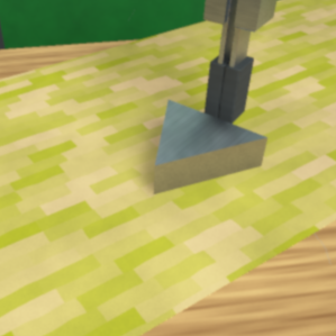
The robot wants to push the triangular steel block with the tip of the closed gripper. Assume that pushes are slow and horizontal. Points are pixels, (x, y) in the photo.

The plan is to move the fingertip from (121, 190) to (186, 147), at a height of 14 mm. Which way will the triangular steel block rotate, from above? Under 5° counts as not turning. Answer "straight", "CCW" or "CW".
CCW
